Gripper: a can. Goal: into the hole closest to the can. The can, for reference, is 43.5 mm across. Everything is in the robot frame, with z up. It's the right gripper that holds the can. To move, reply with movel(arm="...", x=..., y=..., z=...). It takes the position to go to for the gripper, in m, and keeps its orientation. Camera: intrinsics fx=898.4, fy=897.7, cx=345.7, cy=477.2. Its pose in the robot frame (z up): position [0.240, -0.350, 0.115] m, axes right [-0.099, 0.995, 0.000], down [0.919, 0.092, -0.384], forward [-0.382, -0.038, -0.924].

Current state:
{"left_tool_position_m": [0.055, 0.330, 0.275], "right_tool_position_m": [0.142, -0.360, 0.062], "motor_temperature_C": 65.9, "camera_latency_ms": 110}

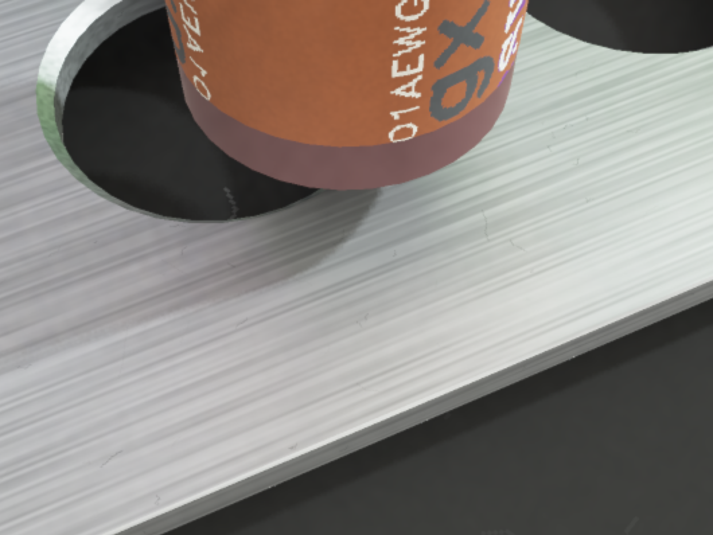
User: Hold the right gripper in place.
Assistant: movel(arm="right", x=0.142, y=-0.360, z=0.062)

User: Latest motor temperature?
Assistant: 65.9 C
